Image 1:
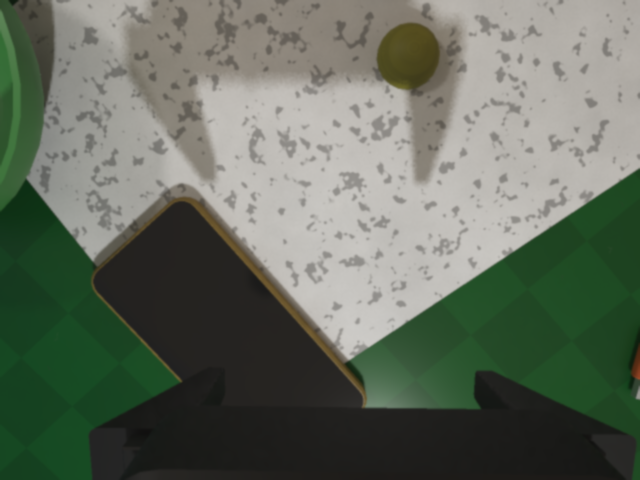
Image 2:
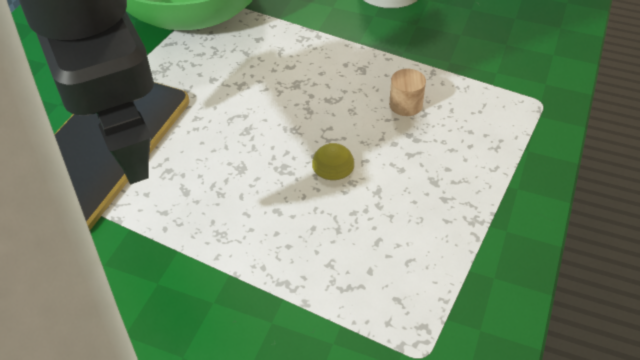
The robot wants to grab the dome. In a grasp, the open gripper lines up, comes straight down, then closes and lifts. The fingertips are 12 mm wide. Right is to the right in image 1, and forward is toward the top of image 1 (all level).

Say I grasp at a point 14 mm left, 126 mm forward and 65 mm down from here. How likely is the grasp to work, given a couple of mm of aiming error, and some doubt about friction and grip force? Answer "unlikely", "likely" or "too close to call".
unlikely
